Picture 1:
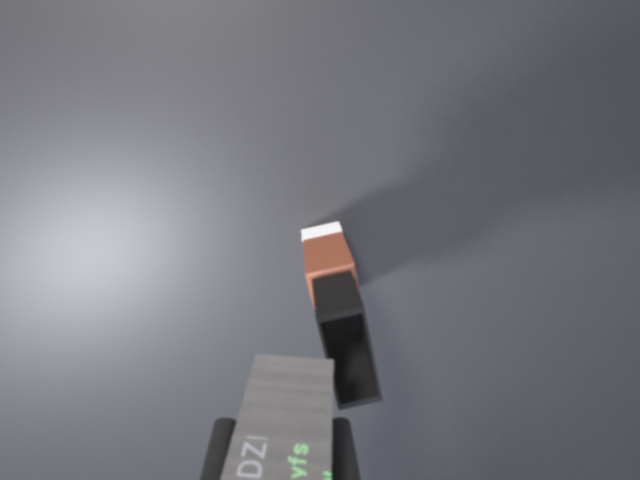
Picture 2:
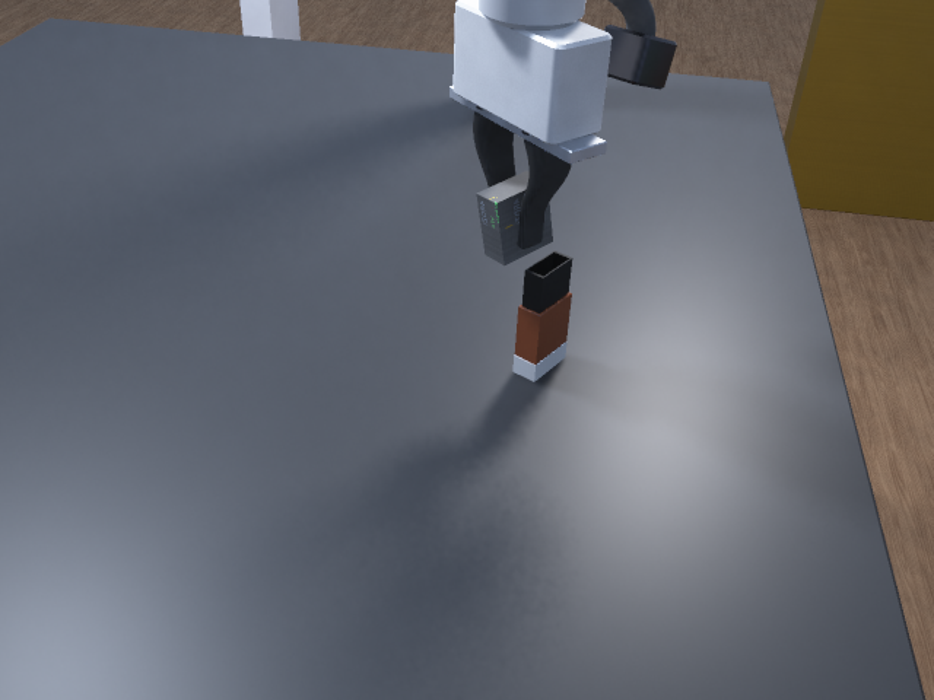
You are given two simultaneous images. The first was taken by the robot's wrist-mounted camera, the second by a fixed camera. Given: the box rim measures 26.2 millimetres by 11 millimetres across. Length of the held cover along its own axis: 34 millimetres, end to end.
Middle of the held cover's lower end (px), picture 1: (292, 409)
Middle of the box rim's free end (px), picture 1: (350, 360)
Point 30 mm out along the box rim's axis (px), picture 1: (377, 476)
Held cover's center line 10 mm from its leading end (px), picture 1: (287, 451)
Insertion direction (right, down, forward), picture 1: [-0.06, -0.31, 0.95]
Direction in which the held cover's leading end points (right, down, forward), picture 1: [0.05, -0.43, 0.90]
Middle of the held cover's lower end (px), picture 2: (519, 248)
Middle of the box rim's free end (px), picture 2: (549, 264)
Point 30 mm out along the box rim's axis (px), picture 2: (554, 210)
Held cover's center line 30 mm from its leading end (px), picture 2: (512, 194)
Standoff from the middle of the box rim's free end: 0.53 cm
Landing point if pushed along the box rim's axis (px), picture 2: (518, 257)
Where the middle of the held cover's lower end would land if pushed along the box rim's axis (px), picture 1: (292, 393)
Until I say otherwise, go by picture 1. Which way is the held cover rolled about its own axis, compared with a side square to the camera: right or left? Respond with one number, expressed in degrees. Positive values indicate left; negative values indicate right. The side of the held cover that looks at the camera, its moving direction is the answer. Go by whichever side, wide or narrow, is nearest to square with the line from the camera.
4
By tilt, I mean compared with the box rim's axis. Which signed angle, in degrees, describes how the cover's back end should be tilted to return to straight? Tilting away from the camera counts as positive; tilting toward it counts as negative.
-7°
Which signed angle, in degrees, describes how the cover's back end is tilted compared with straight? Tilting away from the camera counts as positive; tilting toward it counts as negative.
+7°
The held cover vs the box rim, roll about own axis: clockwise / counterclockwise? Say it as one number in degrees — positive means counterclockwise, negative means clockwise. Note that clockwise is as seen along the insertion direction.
-15
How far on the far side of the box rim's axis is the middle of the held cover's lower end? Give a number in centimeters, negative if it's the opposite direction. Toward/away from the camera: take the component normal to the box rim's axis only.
0.71
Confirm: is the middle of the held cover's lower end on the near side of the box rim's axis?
No
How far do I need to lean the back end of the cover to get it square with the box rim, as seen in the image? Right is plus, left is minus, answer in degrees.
7°
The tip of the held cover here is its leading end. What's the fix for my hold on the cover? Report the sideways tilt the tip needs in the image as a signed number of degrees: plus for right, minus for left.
-7°
